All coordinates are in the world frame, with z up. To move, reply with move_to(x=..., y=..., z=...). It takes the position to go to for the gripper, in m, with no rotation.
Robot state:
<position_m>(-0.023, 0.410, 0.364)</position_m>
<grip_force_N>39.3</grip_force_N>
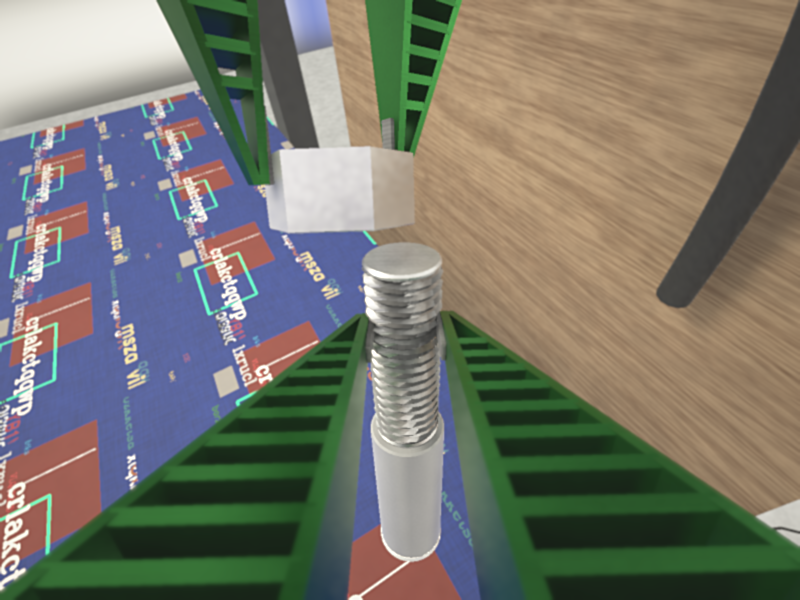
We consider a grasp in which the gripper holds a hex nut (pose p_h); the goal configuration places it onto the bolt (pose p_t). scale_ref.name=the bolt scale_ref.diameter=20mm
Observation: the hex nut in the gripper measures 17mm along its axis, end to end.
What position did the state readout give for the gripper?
(-0.023, 0.410, 0.364)

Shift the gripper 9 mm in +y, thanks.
move_to(x=-0.023, y=0.419, z=0.364)
